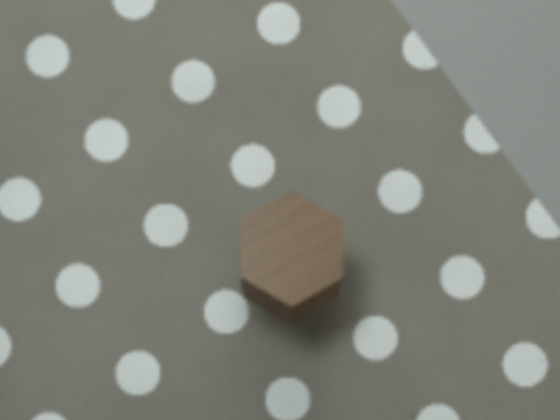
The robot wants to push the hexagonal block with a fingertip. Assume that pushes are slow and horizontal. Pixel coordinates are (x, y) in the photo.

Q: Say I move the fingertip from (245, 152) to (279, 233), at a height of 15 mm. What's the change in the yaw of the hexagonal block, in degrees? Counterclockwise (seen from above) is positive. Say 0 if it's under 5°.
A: 0
